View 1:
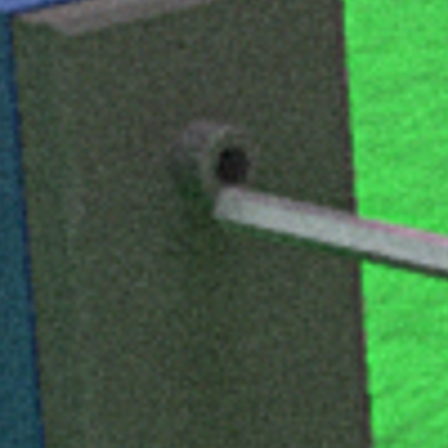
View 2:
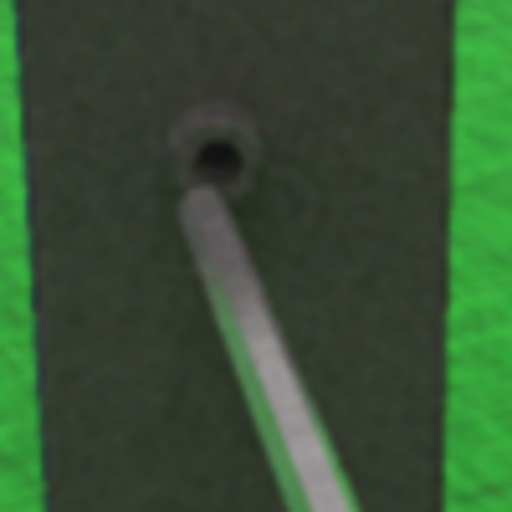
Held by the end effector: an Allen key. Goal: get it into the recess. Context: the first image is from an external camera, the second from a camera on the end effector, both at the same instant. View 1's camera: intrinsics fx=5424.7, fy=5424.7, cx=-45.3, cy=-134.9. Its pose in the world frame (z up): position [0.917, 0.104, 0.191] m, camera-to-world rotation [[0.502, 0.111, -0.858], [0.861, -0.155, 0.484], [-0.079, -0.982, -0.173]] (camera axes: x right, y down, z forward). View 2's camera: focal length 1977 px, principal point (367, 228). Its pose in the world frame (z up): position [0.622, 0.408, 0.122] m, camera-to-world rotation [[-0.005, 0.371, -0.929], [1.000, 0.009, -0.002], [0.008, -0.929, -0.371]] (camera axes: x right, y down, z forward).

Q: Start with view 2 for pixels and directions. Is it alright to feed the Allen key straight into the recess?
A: Not yet. Tilt the Allen key's back end 6° left and 4° to the near side, pivoting on its tip. Roll it 7° clockwise, as seen from its back end. Move the Allen key 2 mm right and 4 mm to the near side. Then guide it straight in.
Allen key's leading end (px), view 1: (225, 207)
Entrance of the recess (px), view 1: (232, 167)
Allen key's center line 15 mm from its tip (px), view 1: (335, 232)
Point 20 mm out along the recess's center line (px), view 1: (362, 193)
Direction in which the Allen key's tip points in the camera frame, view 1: [-0.70, -0.12, 0.70]
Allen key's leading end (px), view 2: (201, 206)
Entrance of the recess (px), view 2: (218, 163)
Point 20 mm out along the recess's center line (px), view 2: (232, 248)
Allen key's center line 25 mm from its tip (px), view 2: (253, 335)
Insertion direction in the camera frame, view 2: [-0.13, -0.37, 0.92]
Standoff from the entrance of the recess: 0 mm
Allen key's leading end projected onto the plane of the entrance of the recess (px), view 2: (201, 204)
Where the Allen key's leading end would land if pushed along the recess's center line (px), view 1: (222, 207)
